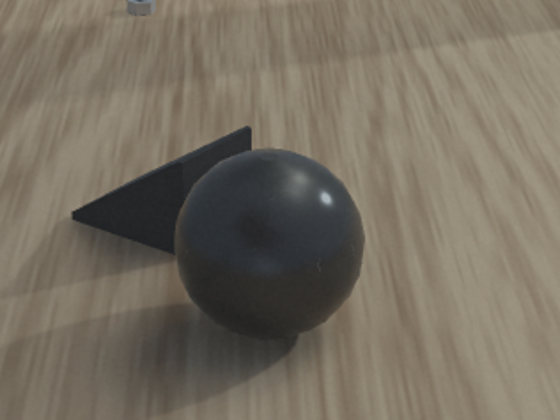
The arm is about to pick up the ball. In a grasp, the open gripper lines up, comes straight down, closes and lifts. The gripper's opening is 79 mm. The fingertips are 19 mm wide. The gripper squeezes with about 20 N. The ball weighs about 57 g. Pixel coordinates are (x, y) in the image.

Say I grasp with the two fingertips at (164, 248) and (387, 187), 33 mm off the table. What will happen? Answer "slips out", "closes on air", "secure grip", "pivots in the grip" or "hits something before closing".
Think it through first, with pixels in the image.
Way in: clear.
The fingers overlap it by 24 mm from their tips.
Width at the pads: 55 mm
Once gripped, the pads press on it about 10° from head-on.
Weight: about 57 g
Center of mass: (269, 243), 6 mm horizontally from the middle of where it's gripped
The pads can hold that.
Answer: secure grip
